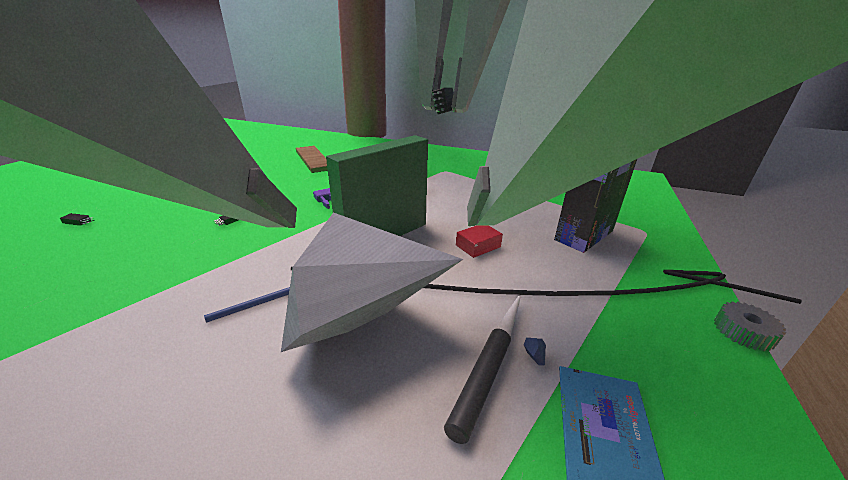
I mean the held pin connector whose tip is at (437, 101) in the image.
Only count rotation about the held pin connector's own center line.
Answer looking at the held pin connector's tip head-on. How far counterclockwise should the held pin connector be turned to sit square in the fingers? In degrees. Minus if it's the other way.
-19
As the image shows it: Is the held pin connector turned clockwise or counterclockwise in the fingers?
Counterclockwise
